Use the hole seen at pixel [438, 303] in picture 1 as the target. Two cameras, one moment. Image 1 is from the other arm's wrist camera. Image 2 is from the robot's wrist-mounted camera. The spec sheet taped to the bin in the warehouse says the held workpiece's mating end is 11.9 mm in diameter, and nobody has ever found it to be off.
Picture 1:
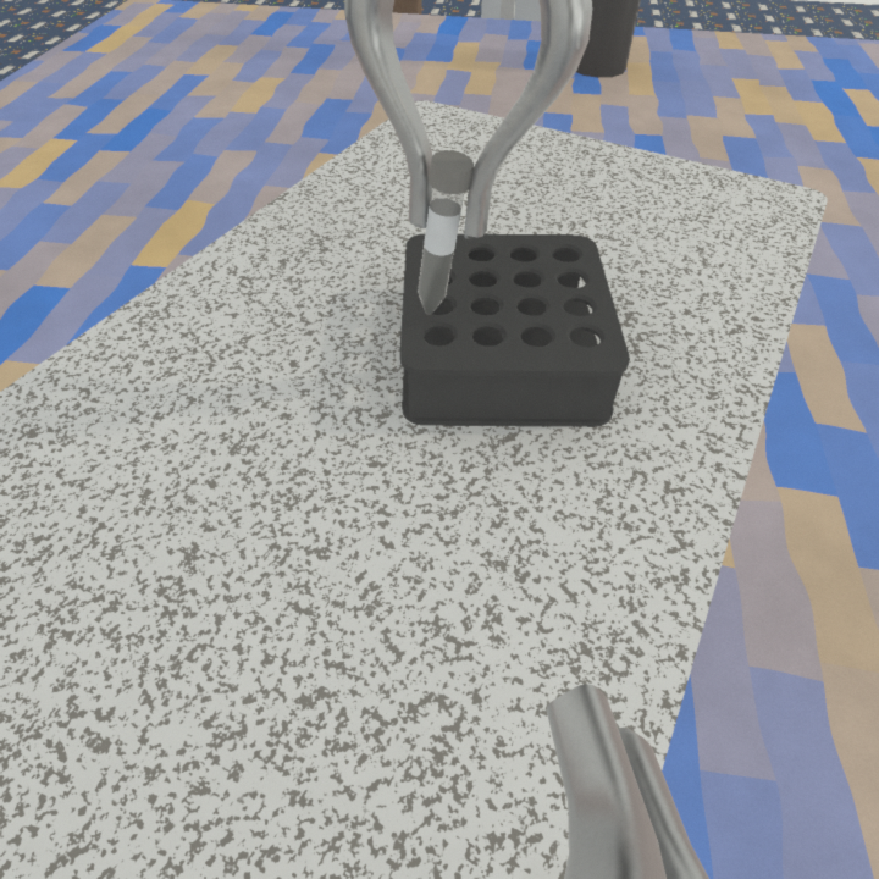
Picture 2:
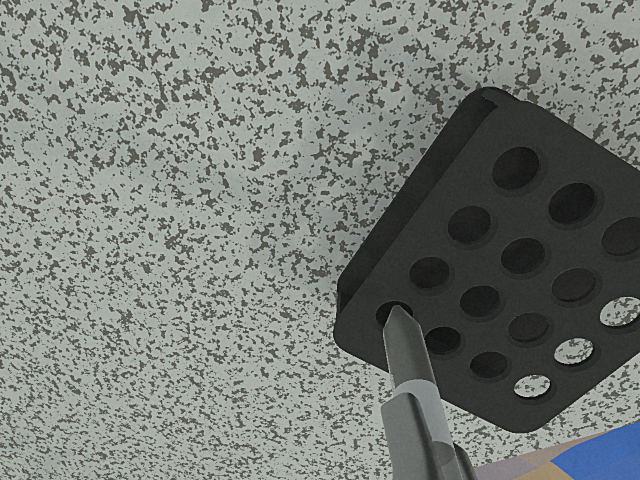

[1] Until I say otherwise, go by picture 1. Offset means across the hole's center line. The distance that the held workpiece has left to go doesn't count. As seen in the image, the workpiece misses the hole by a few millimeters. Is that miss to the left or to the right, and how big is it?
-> To the left, 4 mm
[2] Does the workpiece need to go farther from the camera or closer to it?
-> Farther from the camera, by 14 mm.
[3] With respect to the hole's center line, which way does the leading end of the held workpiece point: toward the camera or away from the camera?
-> away
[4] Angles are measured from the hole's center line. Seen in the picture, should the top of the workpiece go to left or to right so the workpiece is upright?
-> left
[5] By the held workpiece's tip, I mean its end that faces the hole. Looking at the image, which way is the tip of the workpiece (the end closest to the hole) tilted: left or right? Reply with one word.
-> left
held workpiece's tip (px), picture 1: x=428, y=312
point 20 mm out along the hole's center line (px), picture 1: x=439, y=265
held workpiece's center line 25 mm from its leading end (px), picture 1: x=436, y=264
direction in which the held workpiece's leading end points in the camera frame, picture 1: [-0.12, 0.61, 0.78]
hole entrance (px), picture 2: x=430, y=276
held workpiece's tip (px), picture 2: x=396, y=308
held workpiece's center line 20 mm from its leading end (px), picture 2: x=406, y=354
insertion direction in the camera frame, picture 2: [0.09, -0.47, 0.88]
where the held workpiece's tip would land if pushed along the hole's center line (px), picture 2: x=395, y=298
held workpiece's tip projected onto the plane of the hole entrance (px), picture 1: x=428, y=322
